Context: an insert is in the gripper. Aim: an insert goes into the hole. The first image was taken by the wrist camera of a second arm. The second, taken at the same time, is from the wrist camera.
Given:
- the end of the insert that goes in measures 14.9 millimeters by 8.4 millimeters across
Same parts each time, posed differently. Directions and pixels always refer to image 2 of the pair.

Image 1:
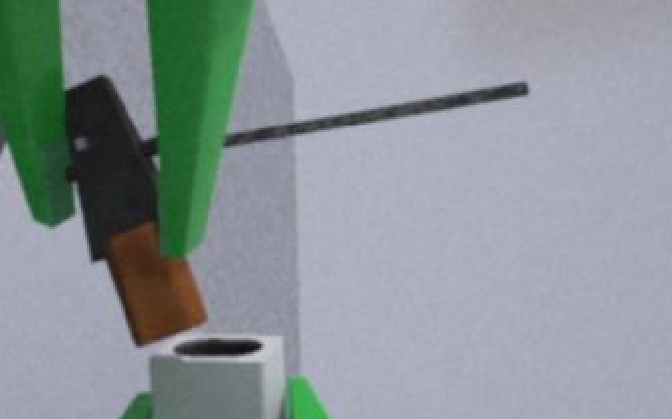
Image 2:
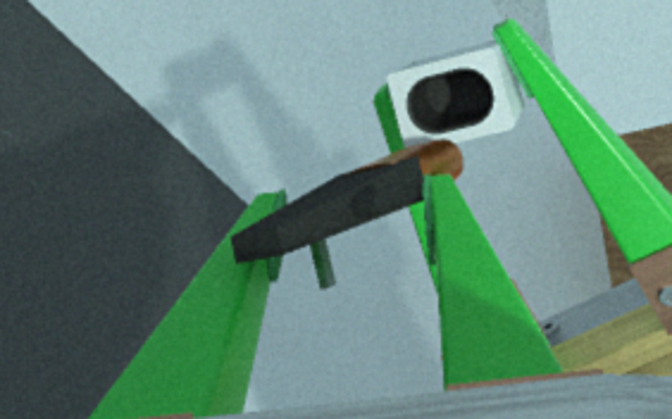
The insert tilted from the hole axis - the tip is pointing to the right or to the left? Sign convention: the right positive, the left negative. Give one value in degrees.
19
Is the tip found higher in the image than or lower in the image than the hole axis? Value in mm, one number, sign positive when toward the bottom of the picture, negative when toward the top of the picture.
11.2
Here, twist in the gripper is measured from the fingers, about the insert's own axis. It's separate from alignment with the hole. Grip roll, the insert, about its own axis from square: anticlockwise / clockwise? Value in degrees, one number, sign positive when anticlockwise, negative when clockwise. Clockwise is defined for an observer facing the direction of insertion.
12

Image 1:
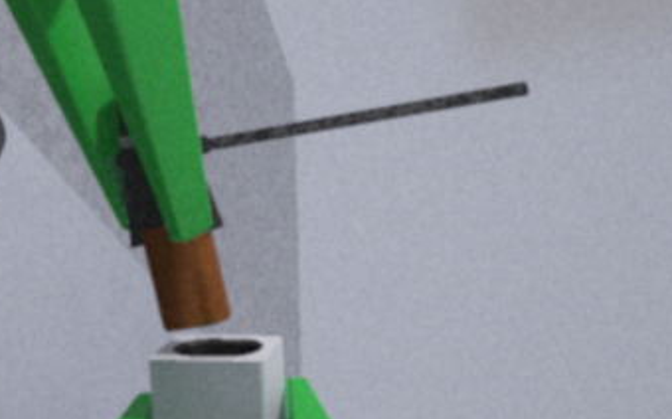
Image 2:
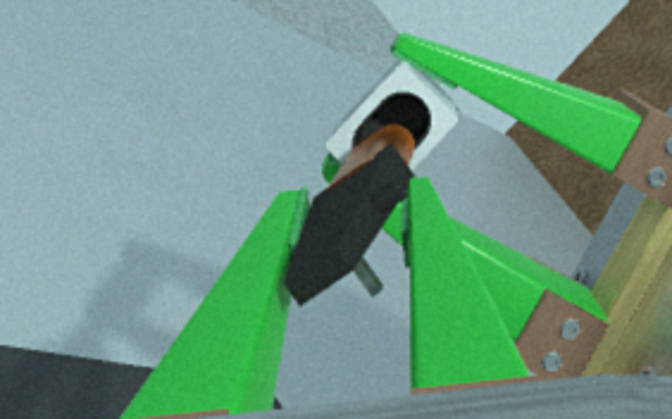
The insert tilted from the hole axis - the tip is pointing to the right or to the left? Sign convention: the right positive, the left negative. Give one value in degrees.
7
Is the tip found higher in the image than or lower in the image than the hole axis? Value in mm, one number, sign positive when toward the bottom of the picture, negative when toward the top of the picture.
3.2
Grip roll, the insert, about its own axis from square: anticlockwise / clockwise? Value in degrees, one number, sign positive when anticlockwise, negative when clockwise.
31

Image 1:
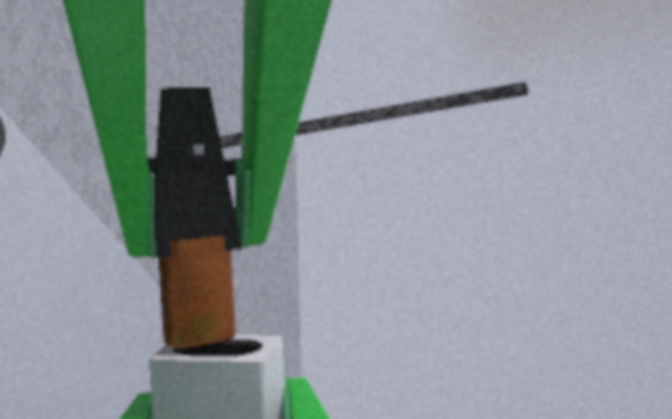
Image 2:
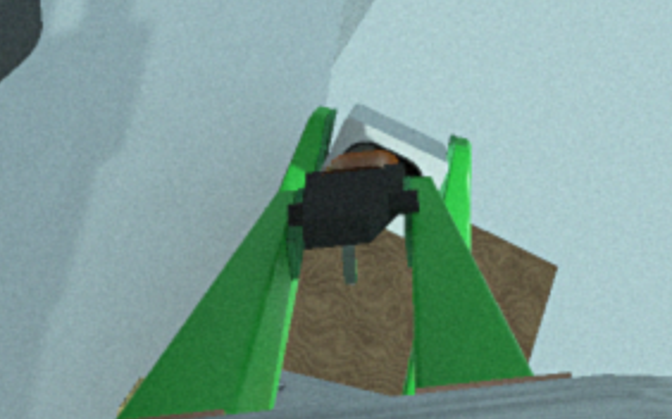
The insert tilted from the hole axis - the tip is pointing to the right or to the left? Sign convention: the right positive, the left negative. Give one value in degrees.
0
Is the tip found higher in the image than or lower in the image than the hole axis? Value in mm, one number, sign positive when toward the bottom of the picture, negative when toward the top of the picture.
-1.4
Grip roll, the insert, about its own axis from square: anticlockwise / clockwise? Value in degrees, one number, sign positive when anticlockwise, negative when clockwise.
0
